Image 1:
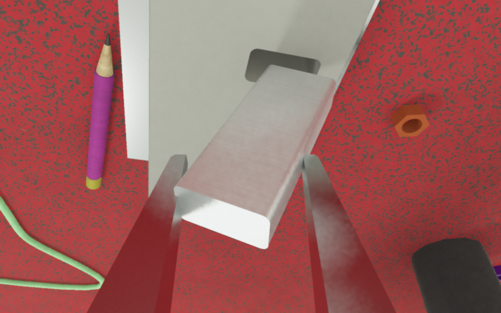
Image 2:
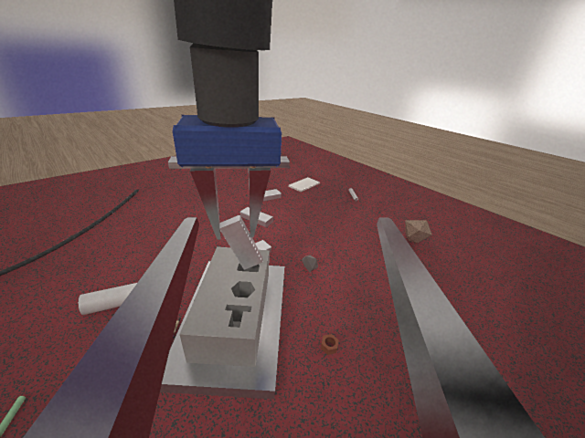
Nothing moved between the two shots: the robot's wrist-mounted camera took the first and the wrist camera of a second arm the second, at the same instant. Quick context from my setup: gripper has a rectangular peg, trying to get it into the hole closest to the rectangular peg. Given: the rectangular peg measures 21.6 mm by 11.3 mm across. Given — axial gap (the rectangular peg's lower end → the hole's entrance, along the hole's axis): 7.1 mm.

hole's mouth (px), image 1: (282, 70)
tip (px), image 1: (299, 87)
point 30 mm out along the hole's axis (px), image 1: (288, 137)
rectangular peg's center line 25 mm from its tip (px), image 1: (270, 135)
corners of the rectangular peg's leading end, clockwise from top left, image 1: (267, 63), (337, 79), (330, 110), (265, 94)
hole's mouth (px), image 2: (248, 267)
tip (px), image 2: (253, 262)
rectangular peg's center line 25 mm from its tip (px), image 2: (242, 244)
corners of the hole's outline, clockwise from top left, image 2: (238, 262), (259, 264), (258, 272), (236, 270)
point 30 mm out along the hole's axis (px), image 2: (247, 245)
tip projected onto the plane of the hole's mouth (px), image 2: (253, 267)
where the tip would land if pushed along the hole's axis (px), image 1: (297, 73)
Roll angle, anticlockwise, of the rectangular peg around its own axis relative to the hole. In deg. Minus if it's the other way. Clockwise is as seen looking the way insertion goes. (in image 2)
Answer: 12
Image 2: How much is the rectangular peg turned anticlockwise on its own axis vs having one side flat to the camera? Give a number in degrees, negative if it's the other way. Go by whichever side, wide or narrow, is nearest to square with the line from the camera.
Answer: -15
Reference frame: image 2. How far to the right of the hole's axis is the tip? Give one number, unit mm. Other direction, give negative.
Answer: 5
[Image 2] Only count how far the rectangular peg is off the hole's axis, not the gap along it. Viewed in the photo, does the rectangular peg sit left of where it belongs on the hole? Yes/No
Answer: No
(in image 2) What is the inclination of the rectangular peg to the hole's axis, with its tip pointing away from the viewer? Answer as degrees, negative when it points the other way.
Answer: -4
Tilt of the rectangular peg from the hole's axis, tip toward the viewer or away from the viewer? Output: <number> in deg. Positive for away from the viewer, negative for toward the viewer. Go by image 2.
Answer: -4
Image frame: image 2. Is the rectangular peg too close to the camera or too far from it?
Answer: Too close
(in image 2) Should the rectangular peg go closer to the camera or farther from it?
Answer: Farther
